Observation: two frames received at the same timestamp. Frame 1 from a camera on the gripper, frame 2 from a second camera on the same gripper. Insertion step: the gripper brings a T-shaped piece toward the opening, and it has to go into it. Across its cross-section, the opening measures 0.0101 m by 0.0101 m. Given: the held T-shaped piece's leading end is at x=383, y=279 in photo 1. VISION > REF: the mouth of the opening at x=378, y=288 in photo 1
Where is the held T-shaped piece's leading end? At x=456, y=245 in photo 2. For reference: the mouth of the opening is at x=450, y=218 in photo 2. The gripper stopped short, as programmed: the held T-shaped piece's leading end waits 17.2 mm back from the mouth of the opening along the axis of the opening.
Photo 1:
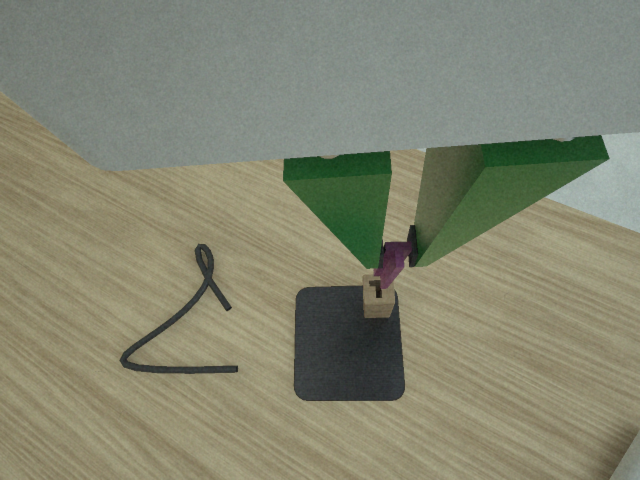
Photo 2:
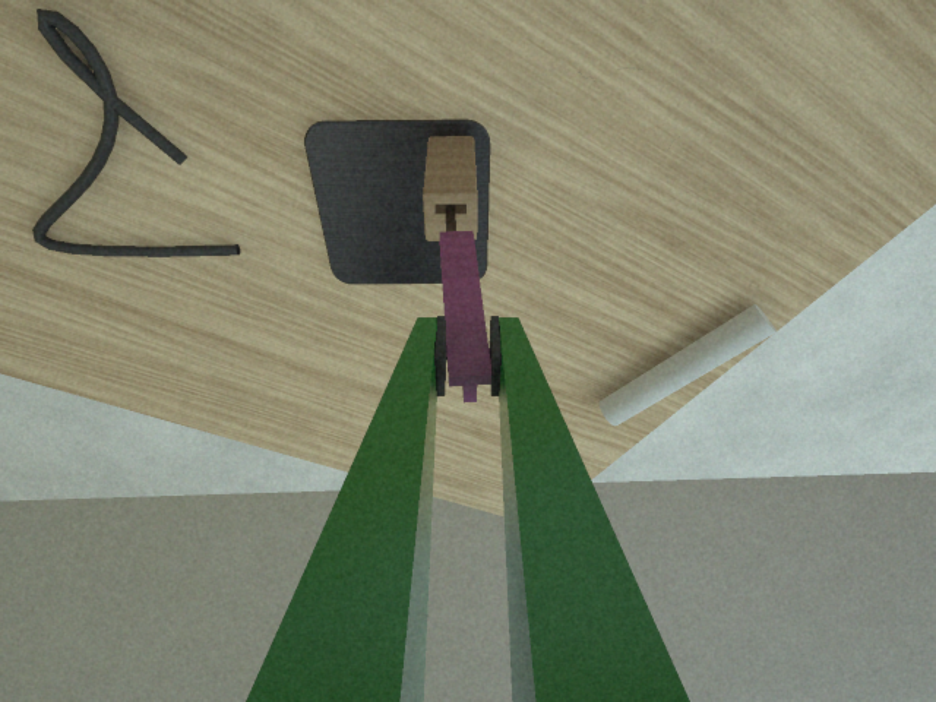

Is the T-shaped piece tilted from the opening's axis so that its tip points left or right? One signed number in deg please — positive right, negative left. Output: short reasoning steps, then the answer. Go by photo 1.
Tip at x=383, y=279
50 mm back along its center line: x=397, y=256
If it were straight, that would be at x=389, y=245
The difference has a component of 7.8 px right
At about 2.63 px/mm, that's 7.8 / 2.63 = 3.0 mm
Its rear end leans asin(3.0 / 50) = 3° that way, so its tip points left
So: -3

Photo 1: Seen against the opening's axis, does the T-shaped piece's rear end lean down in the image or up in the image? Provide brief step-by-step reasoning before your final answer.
Tip at x=383, y=279
50 mm back along its center line: x=397, y=256
If it were straight, that would be at x=389, y=245
The difference has a component of 11.3 px down in the image
At about 2.45 px/mm, that's 11.3 / 2.45 = 4.6 mm
Its rear end leans asin(4.6 / 50) = 5° that way, so its tip points up in the image
So: down

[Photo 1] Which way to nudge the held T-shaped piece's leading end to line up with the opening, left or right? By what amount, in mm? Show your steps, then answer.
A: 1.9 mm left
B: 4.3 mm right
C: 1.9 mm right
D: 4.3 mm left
Tip at x=383, y=279, opening at x=378, y=288
Gap along the axis ≈ 17.2 mm
Pushed straight in, it lands at x=381, y=287
Its miss has a component of 3.4 px right
Scale that way ≈ 1.82 px/mm
Offset = 3.4 / 1.82 = 1.9 mm
So: A

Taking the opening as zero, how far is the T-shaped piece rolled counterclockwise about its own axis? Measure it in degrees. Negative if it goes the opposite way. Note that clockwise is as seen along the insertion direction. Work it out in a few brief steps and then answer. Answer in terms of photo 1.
Across its tip, its midline runs from x=373, y=279 to x=393, y=279
Matched to the opening, that would run from x=373, y=279 to x=393, y=278
So it's rolled about 0°
So: 0
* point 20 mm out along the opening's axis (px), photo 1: x=379, y=279
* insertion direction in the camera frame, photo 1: [0.11, 0.36, 0.93]
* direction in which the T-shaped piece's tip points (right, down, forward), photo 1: [0.05, 0.27, 0.96]
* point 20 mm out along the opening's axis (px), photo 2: x=450, y=252
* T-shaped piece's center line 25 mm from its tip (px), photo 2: x=462, y=303
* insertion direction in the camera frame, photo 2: [-0.01, -0.68, 0.73]
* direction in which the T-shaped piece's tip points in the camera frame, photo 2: [-0.07, -0.75, 0.66]
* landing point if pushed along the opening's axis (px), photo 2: x=456, y=215

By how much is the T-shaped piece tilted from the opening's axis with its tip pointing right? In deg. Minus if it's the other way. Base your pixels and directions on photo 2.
-4

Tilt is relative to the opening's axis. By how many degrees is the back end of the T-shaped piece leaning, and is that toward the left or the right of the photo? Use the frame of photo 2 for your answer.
4°, toward the right.

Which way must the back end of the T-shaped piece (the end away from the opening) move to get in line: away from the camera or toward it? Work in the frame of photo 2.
Toward it

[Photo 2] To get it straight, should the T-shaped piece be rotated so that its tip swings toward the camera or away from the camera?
Away from the camera

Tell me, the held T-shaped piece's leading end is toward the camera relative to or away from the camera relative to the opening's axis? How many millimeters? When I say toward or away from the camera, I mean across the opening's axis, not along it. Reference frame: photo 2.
toward, 0.9 mm
